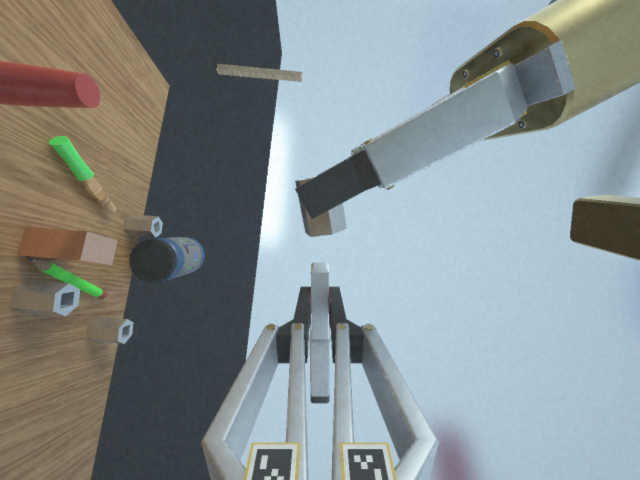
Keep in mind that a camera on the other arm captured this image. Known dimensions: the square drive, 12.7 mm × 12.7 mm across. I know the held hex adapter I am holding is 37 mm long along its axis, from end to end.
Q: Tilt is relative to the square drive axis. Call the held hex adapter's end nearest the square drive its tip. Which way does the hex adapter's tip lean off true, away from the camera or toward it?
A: Toward

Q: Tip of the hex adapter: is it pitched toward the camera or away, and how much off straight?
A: Toward, 8°

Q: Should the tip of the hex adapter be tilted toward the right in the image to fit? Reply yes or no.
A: no

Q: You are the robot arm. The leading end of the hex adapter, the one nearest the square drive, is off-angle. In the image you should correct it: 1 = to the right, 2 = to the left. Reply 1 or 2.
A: 2

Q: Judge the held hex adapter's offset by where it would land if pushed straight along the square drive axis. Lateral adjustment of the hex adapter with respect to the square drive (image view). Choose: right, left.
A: Left

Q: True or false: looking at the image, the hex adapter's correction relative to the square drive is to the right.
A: False

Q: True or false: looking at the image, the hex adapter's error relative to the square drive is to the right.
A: True

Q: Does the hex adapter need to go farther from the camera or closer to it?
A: Closer to the camera, by 5.7 mm.

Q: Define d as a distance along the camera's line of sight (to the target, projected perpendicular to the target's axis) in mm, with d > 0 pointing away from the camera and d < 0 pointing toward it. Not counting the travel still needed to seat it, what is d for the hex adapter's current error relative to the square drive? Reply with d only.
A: 5.7
